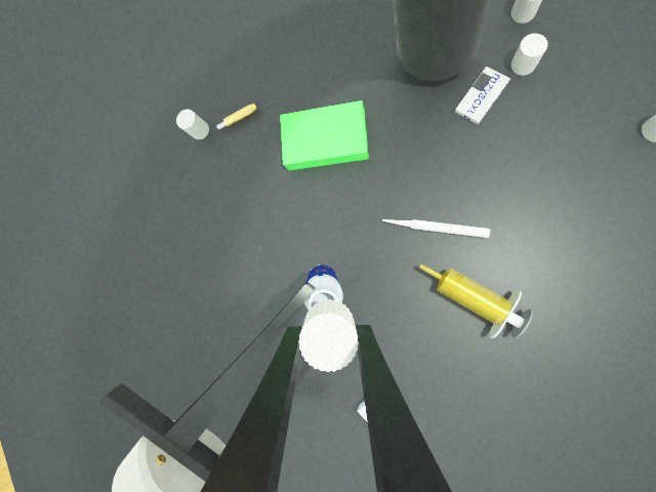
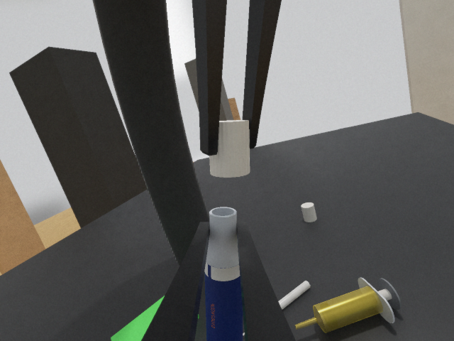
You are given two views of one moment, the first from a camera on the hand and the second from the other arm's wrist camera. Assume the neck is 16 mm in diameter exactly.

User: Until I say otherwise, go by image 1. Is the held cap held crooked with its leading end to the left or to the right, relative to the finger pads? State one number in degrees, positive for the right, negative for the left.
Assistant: 0.0

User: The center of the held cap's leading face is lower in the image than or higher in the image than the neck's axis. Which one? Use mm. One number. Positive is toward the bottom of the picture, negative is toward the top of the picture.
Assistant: 3.9

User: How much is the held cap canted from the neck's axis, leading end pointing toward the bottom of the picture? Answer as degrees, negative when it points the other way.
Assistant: -0.2

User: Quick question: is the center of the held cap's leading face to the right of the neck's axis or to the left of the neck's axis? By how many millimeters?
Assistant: right, 2.3 mm

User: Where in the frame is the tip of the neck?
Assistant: [323, 304]

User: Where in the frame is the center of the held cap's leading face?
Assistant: [329, 323]

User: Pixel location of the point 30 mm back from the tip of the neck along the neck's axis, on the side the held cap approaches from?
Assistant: [324, 318]

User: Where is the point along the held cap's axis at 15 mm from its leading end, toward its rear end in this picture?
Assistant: [328, 332]

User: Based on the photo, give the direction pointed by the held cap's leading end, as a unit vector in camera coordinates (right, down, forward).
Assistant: [0.02, -0.03, 1.00]

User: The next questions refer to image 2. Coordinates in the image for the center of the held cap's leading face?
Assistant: [230, 172]

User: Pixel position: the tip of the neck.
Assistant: [223, 211]

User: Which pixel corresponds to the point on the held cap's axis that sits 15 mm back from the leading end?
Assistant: [229, 145]

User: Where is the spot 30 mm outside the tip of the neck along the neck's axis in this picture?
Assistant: [222, 160]

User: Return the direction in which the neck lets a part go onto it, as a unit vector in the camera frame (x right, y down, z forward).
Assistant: [0.01, 0.98, 0.20]

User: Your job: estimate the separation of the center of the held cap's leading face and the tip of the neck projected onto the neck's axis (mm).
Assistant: 23.6 mm

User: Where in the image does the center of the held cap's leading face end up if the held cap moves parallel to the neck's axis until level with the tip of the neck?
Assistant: [230, 212]

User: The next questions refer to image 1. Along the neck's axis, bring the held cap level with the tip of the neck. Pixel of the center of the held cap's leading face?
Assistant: [328, 312]

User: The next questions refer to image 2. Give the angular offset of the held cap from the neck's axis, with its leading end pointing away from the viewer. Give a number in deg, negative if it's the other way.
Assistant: 1.5
